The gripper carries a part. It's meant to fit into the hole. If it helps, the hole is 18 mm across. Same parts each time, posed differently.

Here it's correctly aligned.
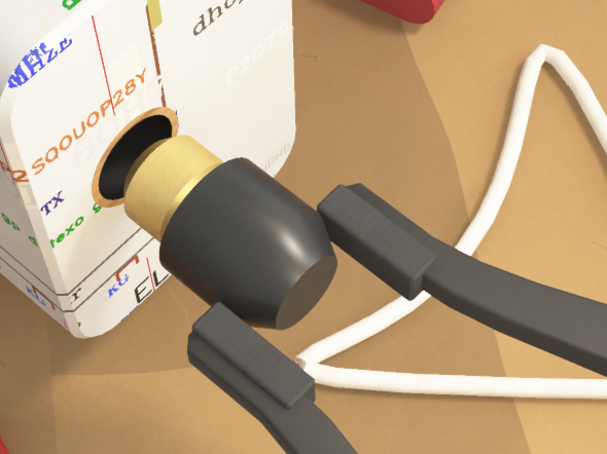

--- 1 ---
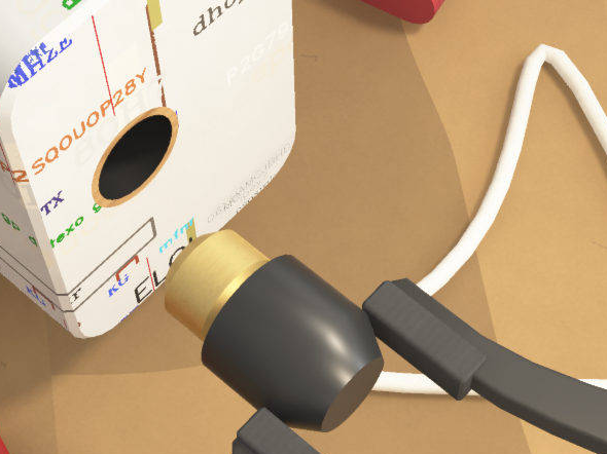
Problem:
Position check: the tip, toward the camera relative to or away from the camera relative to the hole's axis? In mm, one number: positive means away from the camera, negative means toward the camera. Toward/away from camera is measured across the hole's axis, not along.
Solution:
-0.6
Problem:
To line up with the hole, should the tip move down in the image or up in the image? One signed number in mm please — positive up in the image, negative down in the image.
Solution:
8.3

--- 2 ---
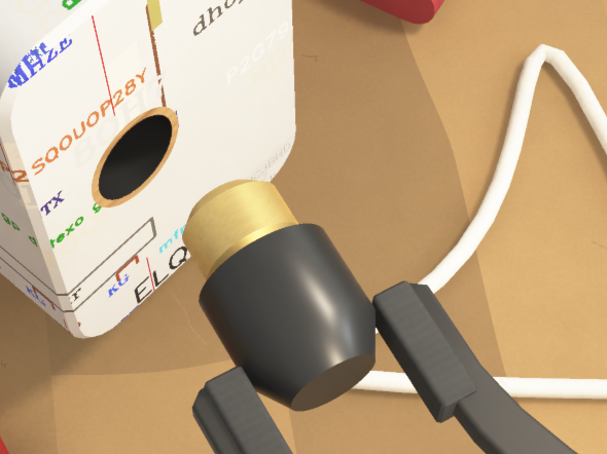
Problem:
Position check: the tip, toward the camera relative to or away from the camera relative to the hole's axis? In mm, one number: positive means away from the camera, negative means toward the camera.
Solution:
-6.7
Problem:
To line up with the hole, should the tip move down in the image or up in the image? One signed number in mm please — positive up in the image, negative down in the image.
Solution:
-3.0

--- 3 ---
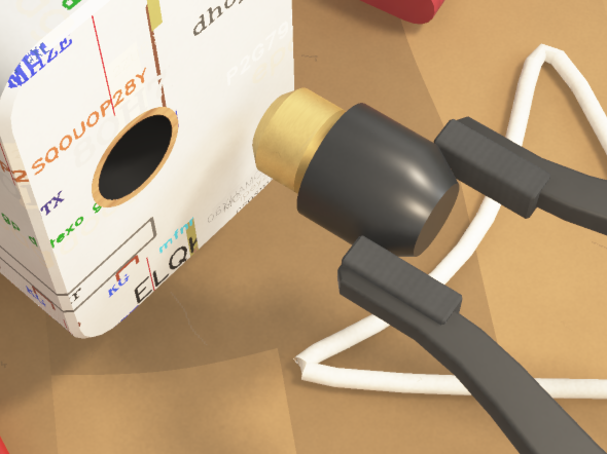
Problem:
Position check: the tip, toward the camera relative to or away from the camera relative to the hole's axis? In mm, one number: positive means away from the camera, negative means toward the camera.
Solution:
22.9
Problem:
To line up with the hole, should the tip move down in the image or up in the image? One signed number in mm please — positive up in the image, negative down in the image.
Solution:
-20.0

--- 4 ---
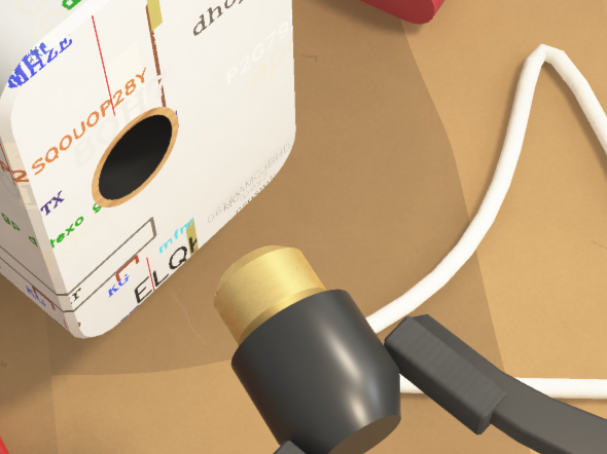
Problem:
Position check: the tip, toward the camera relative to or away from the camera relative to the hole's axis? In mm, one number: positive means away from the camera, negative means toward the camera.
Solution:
6.8
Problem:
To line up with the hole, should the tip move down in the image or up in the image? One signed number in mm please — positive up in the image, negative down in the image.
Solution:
2.6

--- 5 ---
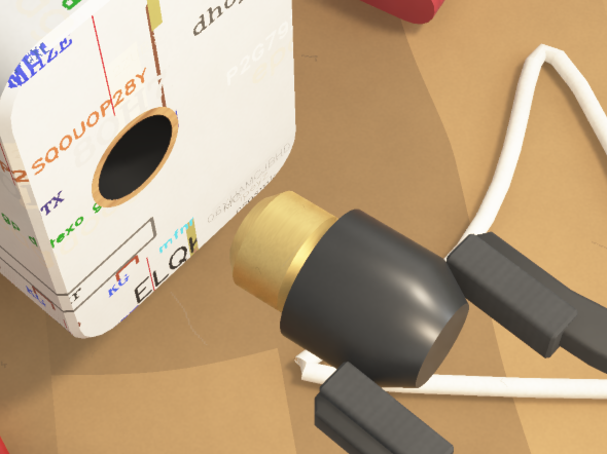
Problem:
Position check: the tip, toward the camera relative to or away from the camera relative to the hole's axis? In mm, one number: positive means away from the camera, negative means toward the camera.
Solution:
-8.4
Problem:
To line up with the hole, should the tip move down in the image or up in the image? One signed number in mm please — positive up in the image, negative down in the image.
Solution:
-2.5

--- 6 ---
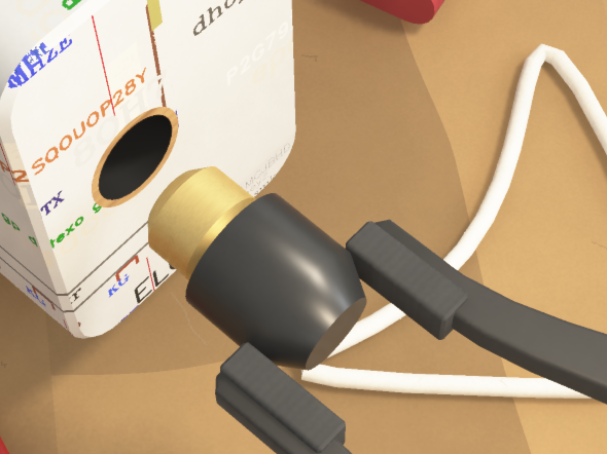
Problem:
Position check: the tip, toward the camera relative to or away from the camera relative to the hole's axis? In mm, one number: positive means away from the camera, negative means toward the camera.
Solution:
-3.5
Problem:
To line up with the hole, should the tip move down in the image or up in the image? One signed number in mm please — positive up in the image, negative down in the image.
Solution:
1.5

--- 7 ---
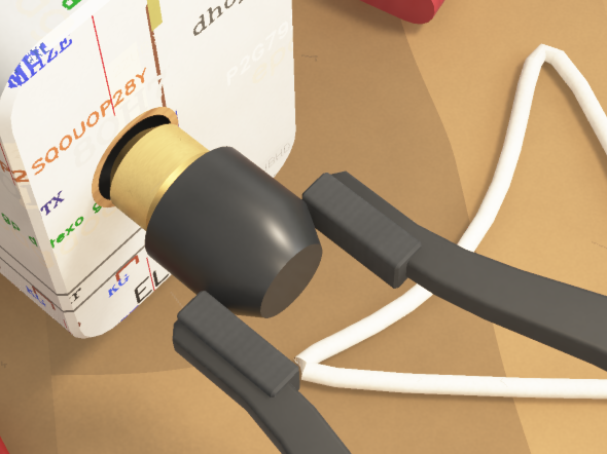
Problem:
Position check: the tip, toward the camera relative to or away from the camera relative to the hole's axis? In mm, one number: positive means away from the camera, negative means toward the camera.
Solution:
0.0
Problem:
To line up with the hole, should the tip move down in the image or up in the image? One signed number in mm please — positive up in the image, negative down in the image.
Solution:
0.0
